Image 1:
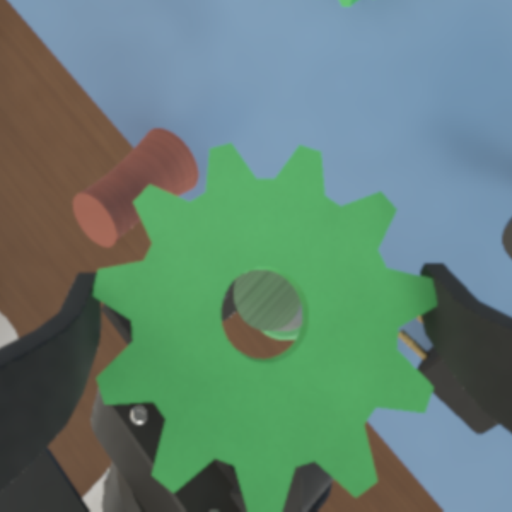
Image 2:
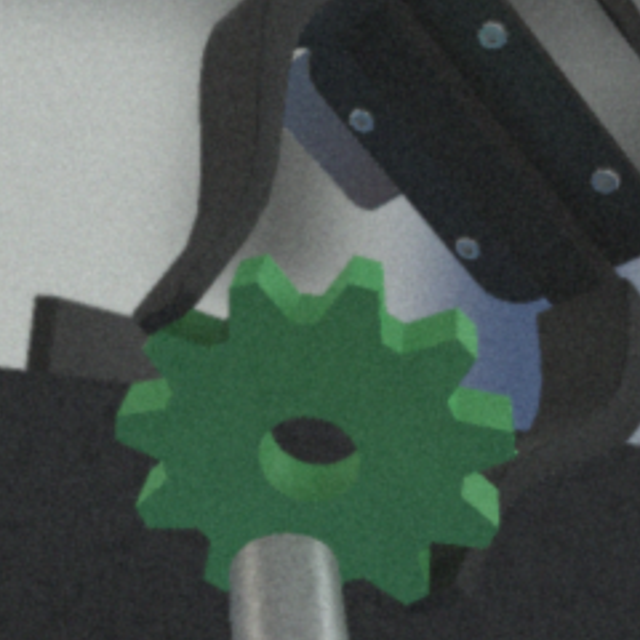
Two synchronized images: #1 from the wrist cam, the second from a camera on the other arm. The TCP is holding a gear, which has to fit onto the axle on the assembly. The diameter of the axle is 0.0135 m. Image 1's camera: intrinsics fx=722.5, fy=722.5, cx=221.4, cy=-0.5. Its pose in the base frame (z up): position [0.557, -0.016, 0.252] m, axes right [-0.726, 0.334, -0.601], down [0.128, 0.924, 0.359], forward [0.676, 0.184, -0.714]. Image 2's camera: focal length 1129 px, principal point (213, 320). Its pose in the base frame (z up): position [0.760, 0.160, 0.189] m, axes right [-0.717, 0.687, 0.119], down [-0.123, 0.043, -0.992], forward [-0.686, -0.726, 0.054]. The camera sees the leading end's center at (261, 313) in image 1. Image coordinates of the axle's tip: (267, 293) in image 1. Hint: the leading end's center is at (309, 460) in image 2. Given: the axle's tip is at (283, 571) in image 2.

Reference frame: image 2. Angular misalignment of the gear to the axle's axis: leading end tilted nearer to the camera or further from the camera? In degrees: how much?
Nearer, 11°
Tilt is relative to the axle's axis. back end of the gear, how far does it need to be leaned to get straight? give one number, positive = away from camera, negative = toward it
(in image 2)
-11°
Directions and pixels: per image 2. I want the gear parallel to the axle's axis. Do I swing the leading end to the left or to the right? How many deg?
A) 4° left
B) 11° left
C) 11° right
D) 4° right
C
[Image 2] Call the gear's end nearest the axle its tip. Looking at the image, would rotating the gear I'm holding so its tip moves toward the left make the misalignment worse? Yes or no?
Yes
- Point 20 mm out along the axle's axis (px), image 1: (244, 287)
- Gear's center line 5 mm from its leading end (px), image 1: (263, 313)
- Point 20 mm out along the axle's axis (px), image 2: (274, 459)
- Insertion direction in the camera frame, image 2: [0.02, 0.59, -0.80]
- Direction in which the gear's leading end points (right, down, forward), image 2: [-0.19, 0.44, -0.88]
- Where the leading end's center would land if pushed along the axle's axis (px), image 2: (321, 565)
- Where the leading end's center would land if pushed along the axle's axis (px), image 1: (280, 315)
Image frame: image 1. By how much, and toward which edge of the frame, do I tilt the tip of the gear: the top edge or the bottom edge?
2° toward the bottom edge
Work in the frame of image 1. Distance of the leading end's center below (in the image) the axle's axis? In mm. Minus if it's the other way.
4.0
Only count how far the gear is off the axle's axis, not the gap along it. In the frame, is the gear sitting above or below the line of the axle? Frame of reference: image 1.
Below
